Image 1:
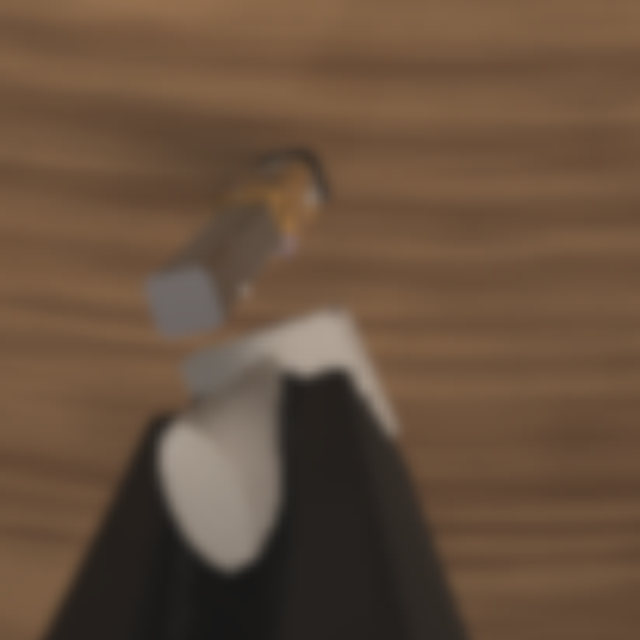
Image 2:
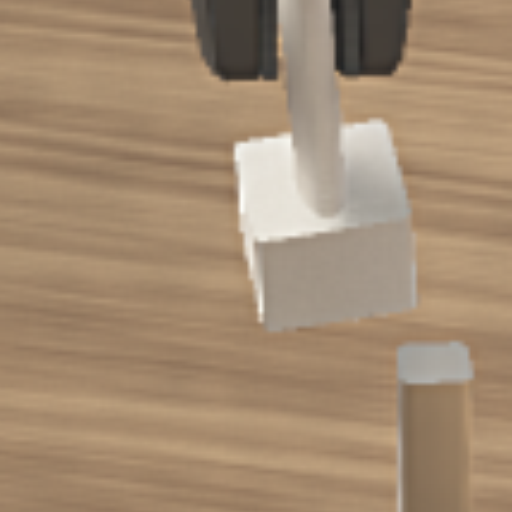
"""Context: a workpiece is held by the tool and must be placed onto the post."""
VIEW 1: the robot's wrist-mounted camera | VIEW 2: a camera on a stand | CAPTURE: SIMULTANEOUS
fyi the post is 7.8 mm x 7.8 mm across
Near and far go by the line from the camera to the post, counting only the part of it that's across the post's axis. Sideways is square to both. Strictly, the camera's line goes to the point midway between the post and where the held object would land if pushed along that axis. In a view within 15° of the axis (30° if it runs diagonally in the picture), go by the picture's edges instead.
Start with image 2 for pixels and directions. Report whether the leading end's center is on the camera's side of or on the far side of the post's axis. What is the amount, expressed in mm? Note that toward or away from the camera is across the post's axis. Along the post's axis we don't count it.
far side, 11.9 mm

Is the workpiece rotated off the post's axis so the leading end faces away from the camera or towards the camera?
away

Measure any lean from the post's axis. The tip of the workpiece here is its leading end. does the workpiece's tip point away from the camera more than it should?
yes

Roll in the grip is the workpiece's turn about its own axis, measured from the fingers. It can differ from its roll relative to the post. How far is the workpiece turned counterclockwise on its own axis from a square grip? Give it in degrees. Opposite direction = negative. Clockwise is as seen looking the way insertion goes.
0.9

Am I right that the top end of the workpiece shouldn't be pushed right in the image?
No

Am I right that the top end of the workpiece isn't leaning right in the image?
Yes

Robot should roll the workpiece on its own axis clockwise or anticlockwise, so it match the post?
clockwise

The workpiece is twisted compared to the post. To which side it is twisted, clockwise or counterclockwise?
Counterclockwise

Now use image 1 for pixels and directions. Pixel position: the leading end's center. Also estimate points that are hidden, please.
[299, 393]

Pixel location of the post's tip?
[183, 303]

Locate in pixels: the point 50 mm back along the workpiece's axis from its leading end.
[231, 469]

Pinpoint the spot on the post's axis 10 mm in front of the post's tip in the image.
[164, 324]

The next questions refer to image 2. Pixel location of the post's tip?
[434, 362]

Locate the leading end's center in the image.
[330, 272]

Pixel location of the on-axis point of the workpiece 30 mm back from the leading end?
[309, 59]

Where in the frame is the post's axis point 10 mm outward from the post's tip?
[434, 284]

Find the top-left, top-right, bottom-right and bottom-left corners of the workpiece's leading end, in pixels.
[242, 235], [393, 211], [420, 310], [264, 335]

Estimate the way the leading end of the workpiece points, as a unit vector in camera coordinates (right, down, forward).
[0.08, 0.77, 0.63]

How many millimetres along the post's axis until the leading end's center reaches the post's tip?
4.1 mm

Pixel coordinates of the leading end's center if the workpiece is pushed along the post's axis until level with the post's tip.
[330, 304]

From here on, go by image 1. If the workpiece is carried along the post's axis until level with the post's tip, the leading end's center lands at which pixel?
[303, 383]

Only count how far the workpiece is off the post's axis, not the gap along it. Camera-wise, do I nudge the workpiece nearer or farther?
nearer

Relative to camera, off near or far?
Far
